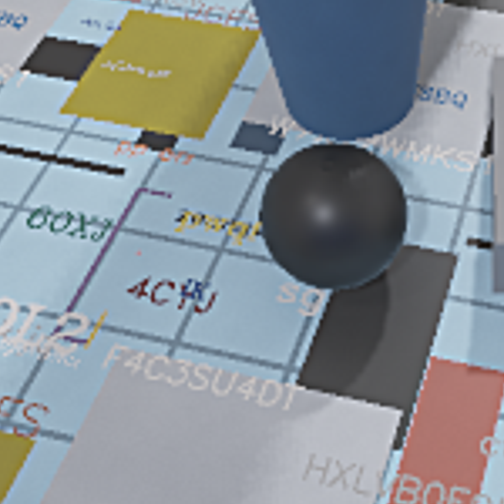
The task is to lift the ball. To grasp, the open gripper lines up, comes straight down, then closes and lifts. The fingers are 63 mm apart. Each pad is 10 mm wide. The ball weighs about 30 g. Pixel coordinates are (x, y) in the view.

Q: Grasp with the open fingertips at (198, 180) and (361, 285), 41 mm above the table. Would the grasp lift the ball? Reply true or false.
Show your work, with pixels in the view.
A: Way in: clear.
Between the pads: nothing. They close 5 mm to the side of it.
Answer: false
